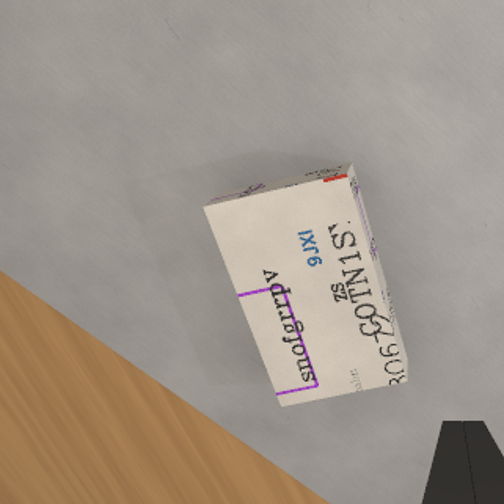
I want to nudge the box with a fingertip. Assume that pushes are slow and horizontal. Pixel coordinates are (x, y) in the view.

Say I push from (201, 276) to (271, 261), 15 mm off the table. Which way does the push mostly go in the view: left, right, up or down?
right

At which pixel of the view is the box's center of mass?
(315, 289)

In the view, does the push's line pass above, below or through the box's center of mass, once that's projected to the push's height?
Above it

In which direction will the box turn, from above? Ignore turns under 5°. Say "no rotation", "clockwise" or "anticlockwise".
clockwise
